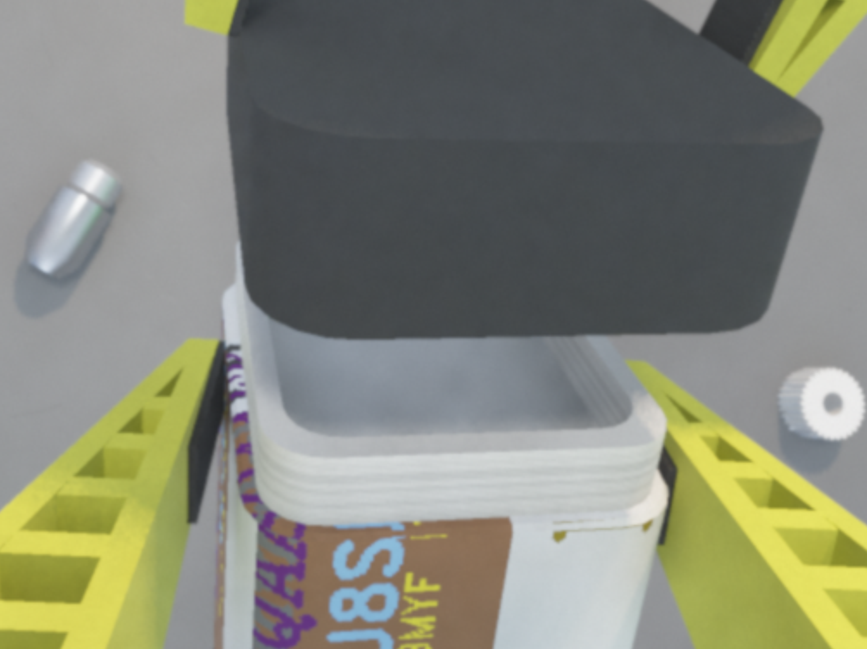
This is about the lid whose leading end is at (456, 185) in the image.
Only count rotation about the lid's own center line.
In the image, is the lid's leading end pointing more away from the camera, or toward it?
away

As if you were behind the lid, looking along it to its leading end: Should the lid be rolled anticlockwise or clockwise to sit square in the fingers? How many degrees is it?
0°
